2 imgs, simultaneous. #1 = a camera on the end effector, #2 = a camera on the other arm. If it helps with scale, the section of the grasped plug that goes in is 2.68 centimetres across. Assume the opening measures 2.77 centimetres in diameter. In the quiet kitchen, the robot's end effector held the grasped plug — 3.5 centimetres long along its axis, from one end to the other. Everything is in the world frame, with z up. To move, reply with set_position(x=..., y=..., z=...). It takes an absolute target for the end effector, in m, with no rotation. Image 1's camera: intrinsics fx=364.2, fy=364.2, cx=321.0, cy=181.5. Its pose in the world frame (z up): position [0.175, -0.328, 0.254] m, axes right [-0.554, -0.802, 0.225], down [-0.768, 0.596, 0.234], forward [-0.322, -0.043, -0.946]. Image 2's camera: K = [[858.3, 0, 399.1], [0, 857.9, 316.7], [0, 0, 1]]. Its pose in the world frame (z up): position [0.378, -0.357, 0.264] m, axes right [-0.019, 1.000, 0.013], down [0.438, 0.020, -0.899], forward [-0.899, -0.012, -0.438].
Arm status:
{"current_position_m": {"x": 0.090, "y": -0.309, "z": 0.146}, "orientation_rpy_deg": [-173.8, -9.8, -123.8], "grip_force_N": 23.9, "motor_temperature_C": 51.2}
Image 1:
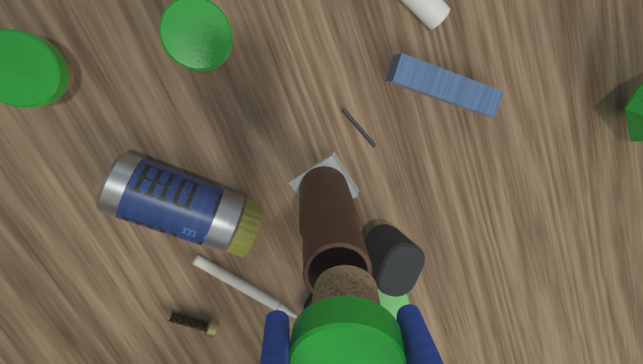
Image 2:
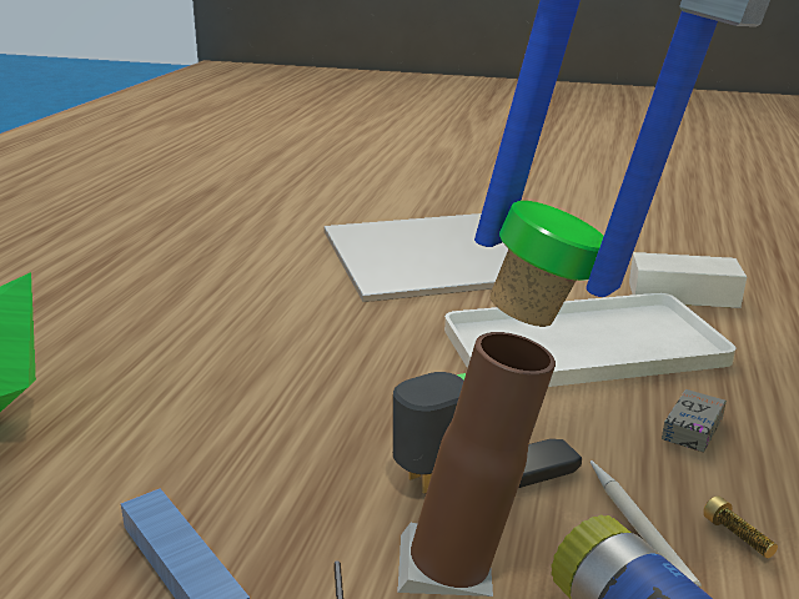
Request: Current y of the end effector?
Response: -0.309
